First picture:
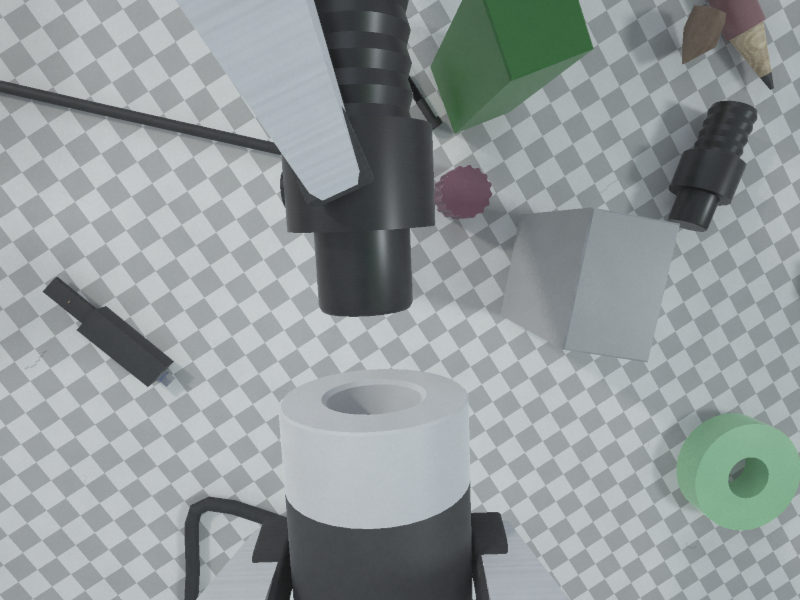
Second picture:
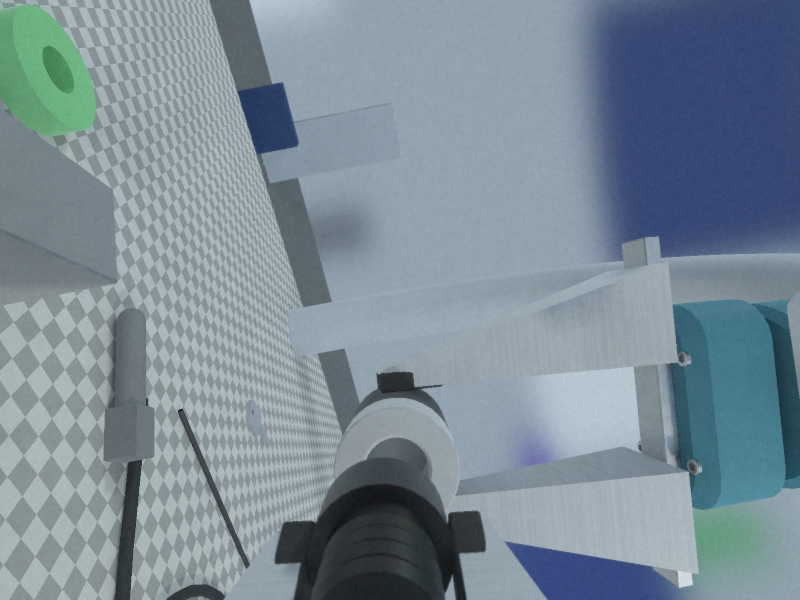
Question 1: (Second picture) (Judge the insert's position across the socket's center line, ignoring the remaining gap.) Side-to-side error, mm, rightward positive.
-2.5 mm

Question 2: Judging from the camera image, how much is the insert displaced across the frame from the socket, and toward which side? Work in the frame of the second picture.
2.5 mm toward the left

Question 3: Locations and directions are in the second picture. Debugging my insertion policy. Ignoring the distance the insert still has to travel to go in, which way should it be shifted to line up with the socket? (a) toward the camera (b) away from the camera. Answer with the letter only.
a

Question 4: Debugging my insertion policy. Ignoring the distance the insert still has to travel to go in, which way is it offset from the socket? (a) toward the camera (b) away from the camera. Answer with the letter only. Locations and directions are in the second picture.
b
